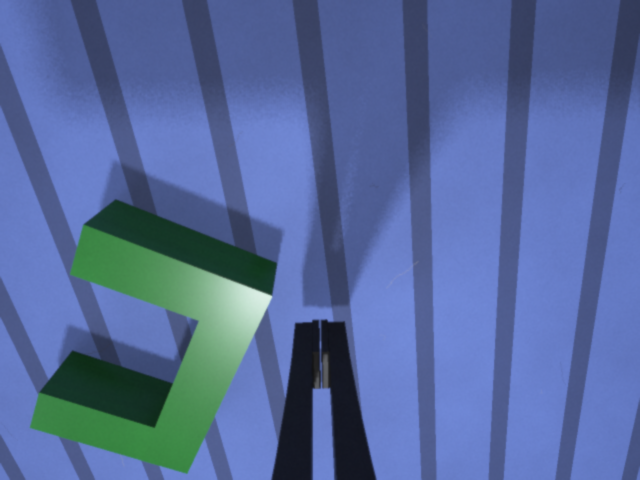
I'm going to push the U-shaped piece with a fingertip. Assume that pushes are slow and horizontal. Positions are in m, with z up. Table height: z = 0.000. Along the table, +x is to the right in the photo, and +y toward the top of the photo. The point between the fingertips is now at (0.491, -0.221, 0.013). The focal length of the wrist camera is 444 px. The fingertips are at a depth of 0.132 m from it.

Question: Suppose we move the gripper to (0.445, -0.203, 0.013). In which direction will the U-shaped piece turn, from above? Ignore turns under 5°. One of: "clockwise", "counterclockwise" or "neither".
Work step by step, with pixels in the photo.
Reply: The push goes from (320, 335) to (156, 283).
In the photo, it goes mostly left.
The center of mass is at (170, 351). Projected to the push's height, it's at (166, 358).
The push's line passes above the center of mass.
Pushing left, above the center of mass, turns it counterclockwise.
Answer: counterclockwise

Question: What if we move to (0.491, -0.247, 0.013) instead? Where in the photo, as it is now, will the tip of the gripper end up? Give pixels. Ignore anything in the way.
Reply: (320, 402)

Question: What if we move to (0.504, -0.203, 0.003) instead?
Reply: (361, 262)
